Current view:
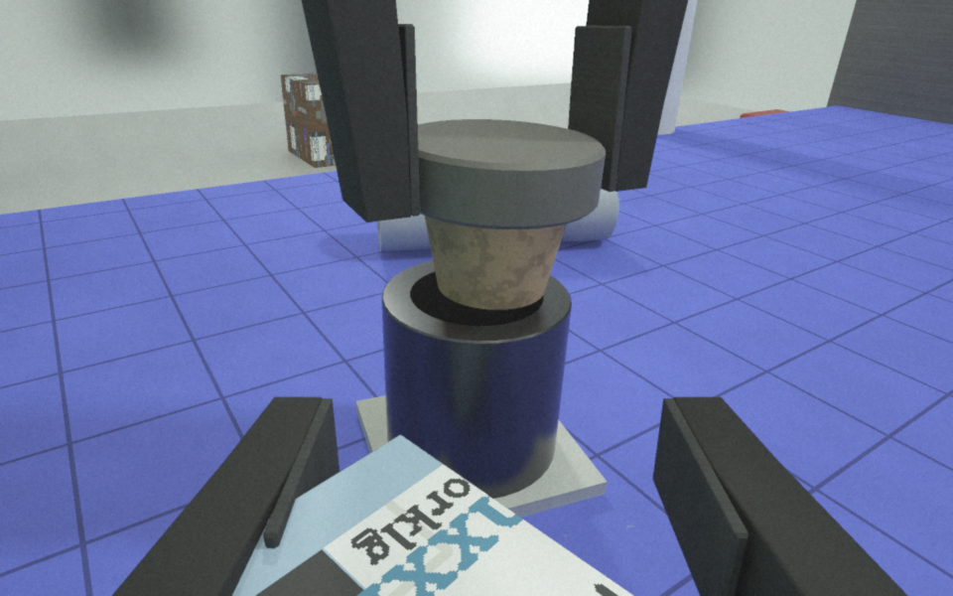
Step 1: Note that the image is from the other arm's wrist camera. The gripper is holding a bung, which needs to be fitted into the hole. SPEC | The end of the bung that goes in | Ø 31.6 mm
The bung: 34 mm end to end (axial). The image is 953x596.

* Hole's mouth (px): (476, 293)
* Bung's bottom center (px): (491, 284)
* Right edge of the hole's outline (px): (543, 295)
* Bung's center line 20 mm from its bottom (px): (496, 203)
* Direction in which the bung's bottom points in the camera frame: [-0.04, 0.89, 0.45]
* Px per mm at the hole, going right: 4.1
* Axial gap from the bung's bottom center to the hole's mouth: 3.5 mm
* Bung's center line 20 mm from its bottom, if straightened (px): (495, 203)
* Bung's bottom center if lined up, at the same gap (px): (477, 280)
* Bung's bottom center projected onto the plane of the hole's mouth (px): (490, 298)
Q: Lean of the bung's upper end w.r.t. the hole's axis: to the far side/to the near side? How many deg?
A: 0 degrees
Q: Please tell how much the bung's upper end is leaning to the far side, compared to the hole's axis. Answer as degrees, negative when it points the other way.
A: 0
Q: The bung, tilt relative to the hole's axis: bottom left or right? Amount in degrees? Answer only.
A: 1 degree left
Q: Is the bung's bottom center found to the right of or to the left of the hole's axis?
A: Right
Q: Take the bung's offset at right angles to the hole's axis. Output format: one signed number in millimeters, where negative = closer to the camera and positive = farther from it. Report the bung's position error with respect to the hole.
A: -2.3
